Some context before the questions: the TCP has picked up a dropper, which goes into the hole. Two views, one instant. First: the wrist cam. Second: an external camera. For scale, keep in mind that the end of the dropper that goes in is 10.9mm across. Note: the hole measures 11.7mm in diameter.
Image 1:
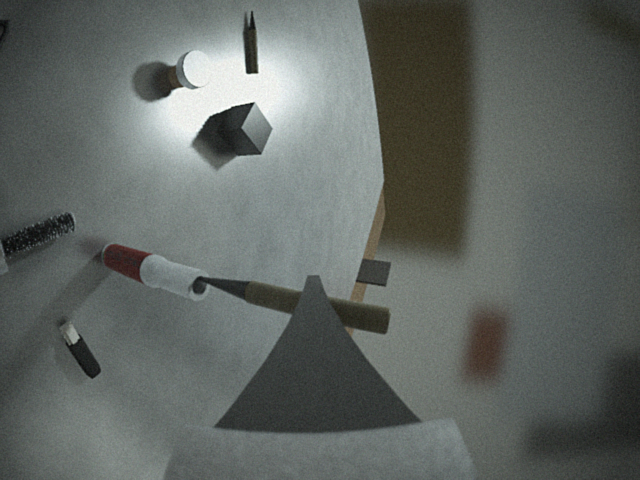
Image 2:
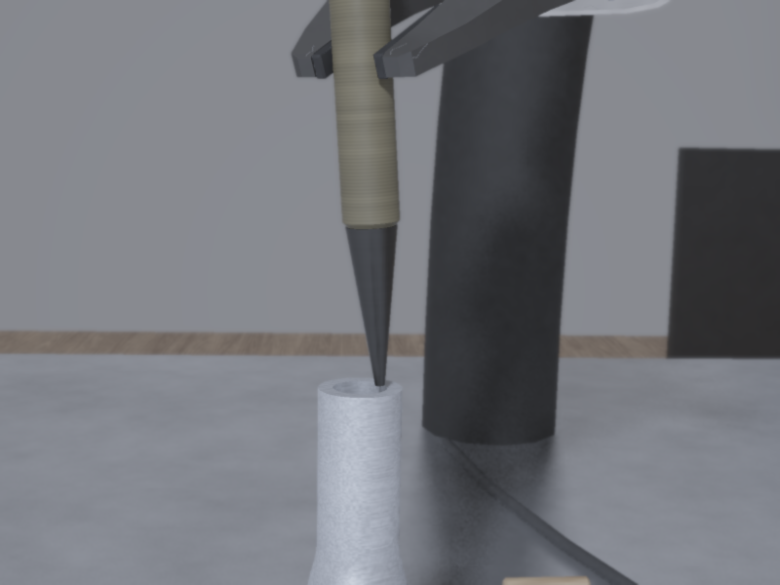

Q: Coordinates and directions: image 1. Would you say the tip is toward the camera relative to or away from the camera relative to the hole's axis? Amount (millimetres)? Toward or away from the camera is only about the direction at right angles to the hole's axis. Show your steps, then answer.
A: Image 1: tip at x=199, y=278, hole at x=199, y=285
Image 2: tip at x=379, y=385, hole at x=360, y=387
Let g be the gap along the axis, d the offset away from image 1's camera, and s the offset downward in image 1
s ≈ -4.2 mm
In image 1 it looks -1.1 mm out along the axis: 0.71 g + 0.7 d + 0.01 s = -1.1
In image 2 it looks 0.5 mm out along the axis: 0.97 g - 0.09 d + 0.22 s = 0.5
Solving: g = 1.2 mm, d = -2.7 mm
Answer: toward, 2.7 mm
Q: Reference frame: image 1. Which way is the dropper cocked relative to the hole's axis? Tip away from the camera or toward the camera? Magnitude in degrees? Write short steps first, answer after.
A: Tip at x=199, y=278
50 mm back along its center line: x=278, y=298
If it were straight, that would be at x=274, y=297
The difference has a component of 3.8 px away from the camera
At about 1.03 px/mm, that's 3.8 / 1.03 = 3.7 mm
Its rear end leans asin(3.7 / 50) = 4° that way, so its tip points toward the camera
Answer: toward, 4°
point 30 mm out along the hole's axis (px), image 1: x=239, y=297
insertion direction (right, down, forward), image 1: [-0.92, -0.12, 0.37]
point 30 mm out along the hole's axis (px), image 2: x=362, y=248
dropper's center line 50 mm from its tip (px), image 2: x=367, y=147
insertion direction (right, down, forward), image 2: [-0.02, 0.99, 0.16]
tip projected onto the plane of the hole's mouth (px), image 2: x=379, y=390
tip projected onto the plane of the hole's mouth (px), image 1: x=198, y=277
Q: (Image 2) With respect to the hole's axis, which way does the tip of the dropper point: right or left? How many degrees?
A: right, 4°
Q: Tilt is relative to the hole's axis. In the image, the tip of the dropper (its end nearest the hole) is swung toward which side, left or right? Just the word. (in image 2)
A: right
